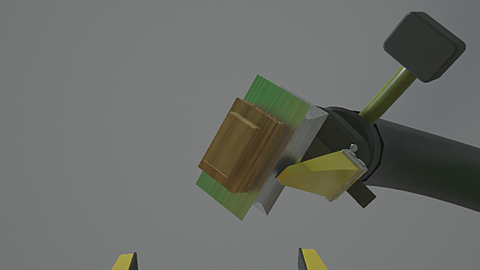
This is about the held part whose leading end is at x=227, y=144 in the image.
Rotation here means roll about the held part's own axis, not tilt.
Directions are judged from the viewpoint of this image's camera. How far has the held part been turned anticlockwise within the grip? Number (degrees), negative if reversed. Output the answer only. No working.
14

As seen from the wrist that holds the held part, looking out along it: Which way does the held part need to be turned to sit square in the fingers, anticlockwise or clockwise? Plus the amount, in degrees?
14° anticlockwise
